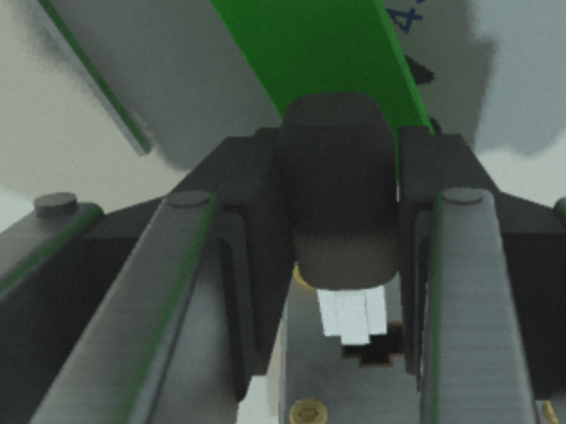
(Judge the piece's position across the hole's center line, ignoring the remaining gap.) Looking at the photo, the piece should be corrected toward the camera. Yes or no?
No

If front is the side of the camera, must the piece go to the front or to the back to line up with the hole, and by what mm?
To the back, 2.8 mm.

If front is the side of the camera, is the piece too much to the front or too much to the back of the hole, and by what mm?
Too much to the front, 2.8 mm.

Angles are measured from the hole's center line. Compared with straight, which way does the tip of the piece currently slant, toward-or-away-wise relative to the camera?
Toward the camera

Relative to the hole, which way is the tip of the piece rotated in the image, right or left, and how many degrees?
Right, 7 degrees

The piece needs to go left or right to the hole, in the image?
Right

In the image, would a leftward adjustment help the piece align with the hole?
No

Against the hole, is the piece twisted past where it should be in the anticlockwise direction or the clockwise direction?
clockwise

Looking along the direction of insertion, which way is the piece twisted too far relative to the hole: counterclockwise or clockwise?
clockwise
